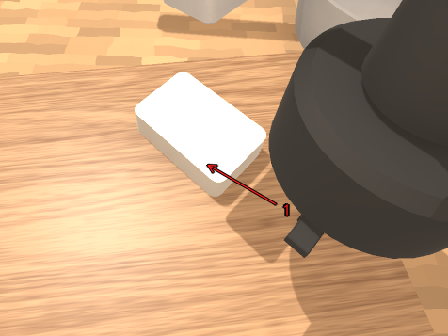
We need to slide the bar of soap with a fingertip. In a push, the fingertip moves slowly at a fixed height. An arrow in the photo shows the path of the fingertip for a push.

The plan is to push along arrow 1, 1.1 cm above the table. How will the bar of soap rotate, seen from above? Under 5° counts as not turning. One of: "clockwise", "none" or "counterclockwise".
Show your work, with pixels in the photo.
The push goes from (275, 204) to (208, 165).
In the photo, it goes mostly left.
The center of mass is at (198, 130).
The push's line passes below the center of mass.
Pushing left, below the center of mass, turns it clockwise.
Answer: clockwise
